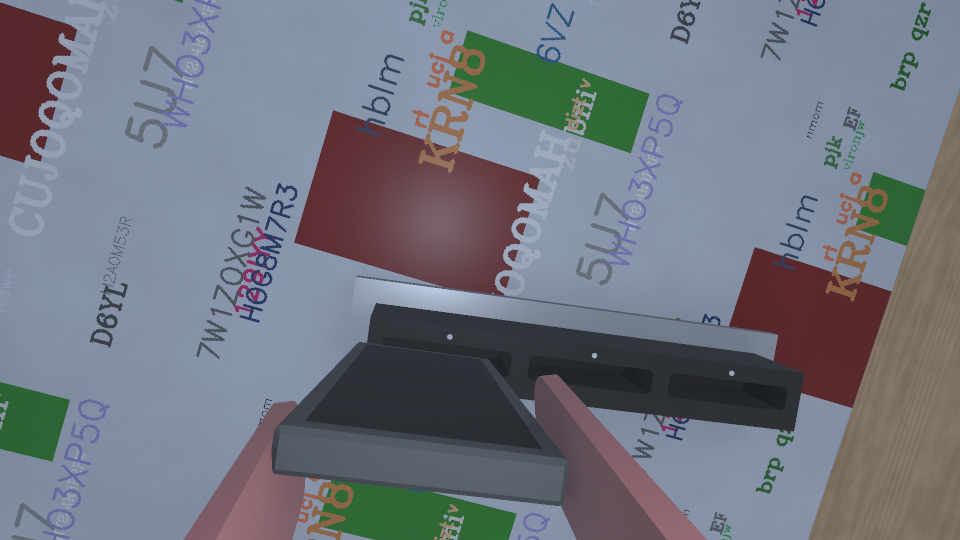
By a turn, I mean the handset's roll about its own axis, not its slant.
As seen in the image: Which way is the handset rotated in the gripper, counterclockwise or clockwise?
Clockwise

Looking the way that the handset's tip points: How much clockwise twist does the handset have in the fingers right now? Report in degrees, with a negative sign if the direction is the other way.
13

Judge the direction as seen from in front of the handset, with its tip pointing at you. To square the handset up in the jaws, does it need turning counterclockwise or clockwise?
Clockwise
